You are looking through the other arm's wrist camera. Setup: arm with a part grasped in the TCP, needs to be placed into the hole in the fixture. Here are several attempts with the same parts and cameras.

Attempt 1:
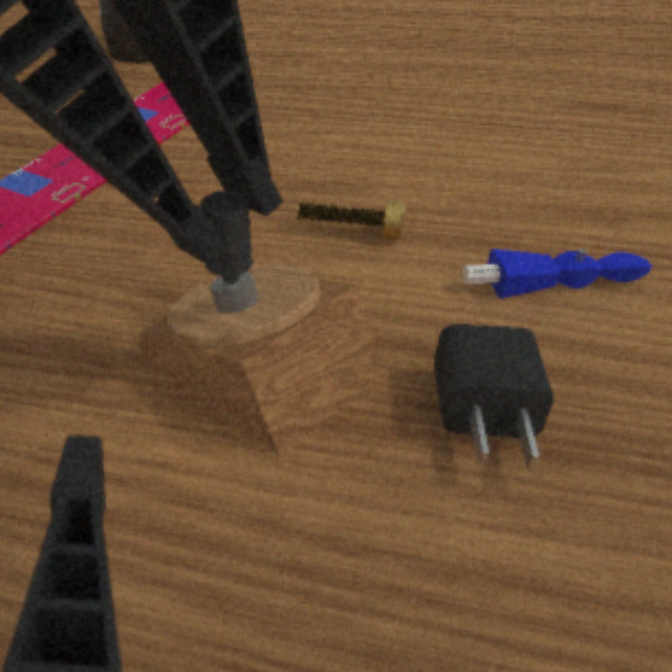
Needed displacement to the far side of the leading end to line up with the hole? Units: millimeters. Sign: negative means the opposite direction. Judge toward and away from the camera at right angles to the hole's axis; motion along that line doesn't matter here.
5
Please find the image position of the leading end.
[230, 278]
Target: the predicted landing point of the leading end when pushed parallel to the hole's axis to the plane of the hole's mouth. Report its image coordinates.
[232, 286]
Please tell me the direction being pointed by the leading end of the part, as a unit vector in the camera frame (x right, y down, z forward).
[0.10, 0.75, 0.66]

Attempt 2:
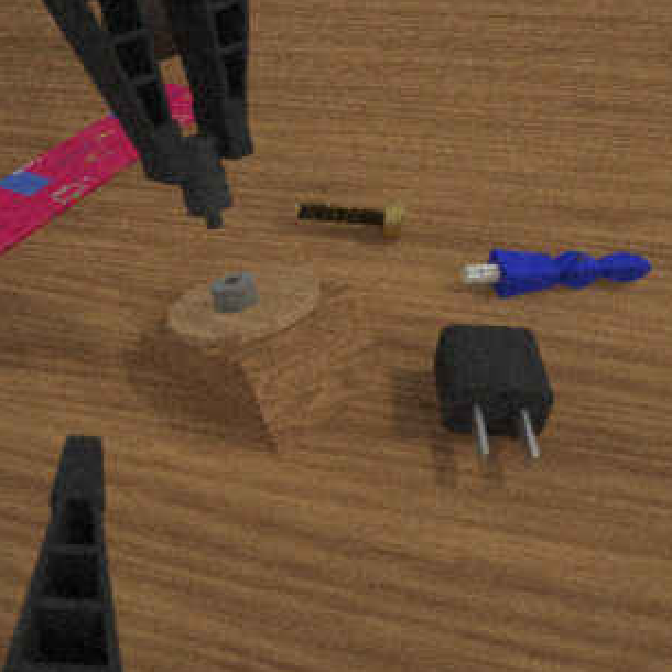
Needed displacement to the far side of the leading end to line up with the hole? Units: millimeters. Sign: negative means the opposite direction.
0
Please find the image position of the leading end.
[215, 226]
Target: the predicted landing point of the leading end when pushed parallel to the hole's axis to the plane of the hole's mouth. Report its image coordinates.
[231, 280]
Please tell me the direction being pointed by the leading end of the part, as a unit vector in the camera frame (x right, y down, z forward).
[0.28, 0.88, 0.40]

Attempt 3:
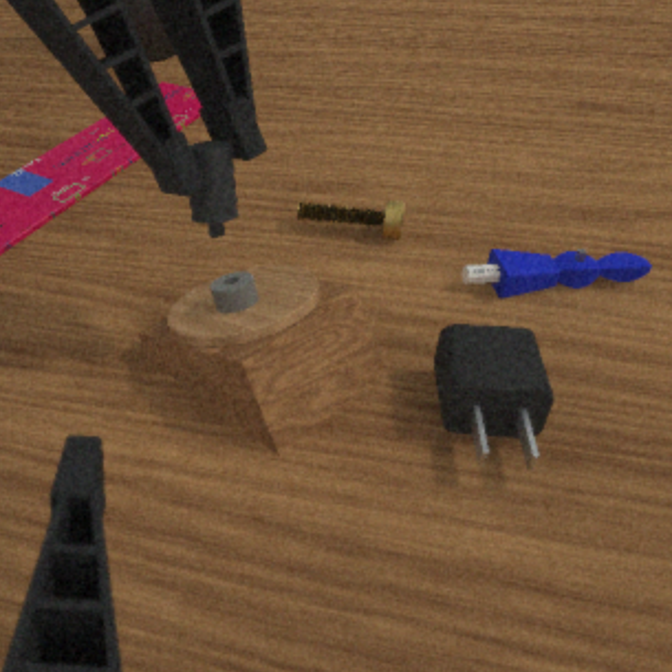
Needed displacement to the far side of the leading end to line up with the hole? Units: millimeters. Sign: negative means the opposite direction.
1
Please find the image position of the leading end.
[216, 235]
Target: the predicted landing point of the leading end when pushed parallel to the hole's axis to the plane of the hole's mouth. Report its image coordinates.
[230, 282]
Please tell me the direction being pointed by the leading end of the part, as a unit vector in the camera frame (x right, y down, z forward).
[0.12, 0.91, 0.40]

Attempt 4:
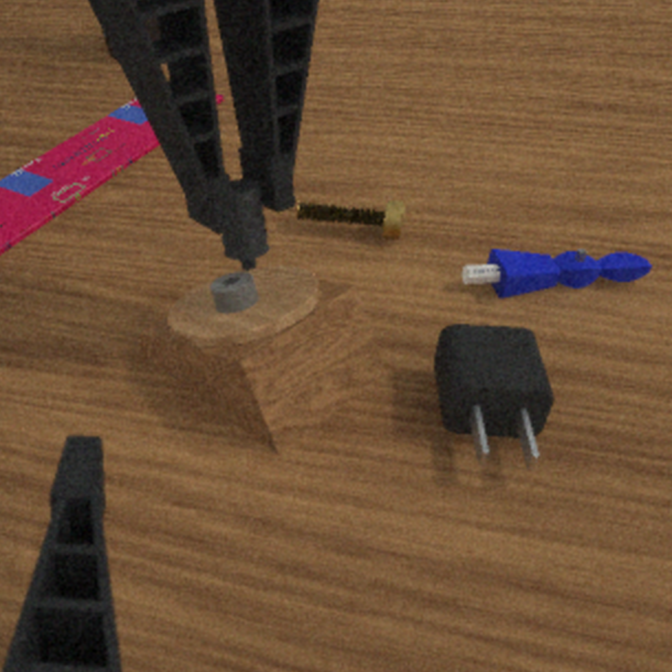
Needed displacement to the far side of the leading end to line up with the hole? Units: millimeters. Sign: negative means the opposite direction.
-6
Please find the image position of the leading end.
[249, 267]
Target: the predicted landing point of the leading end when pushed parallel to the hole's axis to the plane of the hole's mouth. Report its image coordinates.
[249, 268]
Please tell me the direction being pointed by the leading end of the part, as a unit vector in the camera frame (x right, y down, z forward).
[0.18, 0.86, 0.48]

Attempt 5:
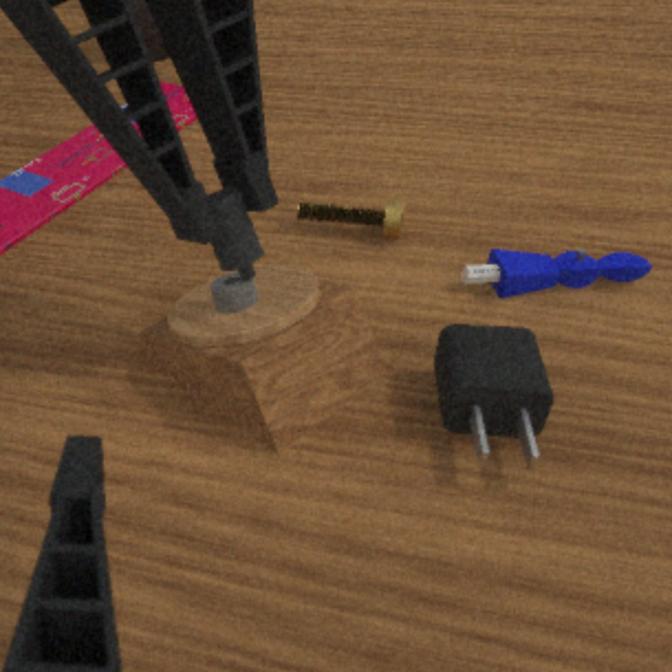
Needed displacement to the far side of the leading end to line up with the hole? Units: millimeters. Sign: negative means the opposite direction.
2
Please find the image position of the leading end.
[248, 276]
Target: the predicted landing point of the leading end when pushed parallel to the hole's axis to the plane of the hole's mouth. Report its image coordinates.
[249, 278]
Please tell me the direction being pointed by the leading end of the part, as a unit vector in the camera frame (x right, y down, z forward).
[0.38, 0.85, 0.36]

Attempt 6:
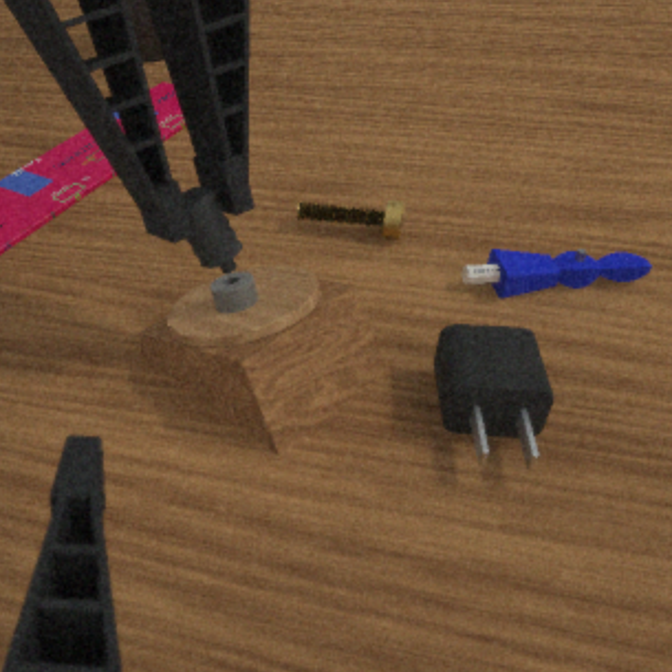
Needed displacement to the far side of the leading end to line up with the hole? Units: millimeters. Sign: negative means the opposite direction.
-1
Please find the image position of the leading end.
[230, 269]
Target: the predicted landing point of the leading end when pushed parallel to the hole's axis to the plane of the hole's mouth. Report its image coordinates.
[232, 279]
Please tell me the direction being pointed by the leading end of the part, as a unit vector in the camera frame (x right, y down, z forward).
[0.48, 0.75, 0.46]

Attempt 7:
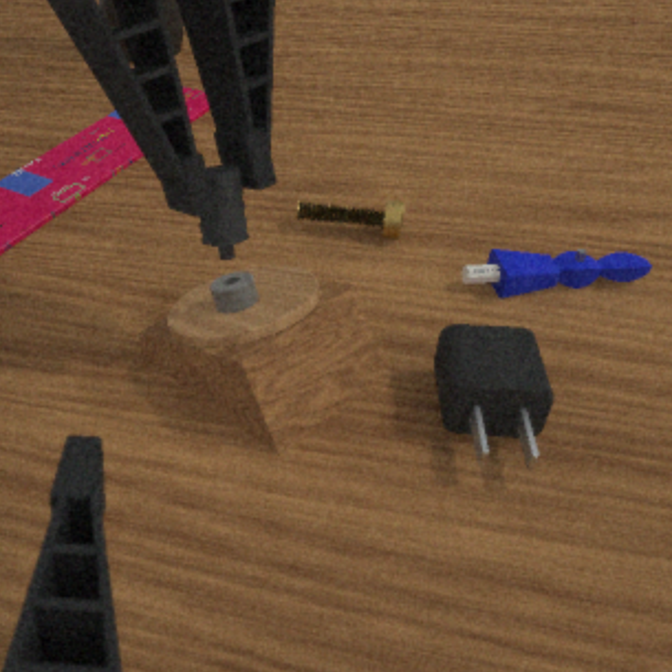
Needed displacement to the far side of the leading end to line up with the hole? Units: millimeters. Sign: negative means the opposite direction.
2
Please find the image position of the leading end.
[227, 258]
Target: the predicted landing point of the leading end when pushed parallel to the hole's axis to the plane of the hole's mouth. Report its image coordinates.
[234, 282]
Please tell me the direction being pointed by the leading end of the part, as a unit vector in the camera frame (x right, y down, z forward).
[0.14, 0.93, 0.34]
